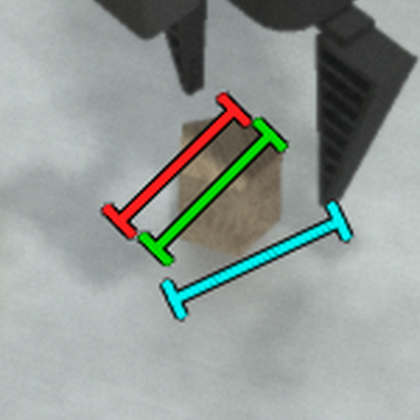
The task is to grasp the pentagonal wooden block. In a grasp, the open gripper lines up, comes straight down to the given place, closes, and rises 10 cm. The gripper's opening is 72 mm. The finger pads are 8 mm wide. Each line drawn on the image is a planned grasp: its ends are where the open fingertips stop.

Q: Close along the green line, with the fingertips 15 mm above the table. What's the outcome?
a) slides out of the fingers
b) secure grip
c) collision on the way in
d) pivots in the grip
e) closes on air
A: b
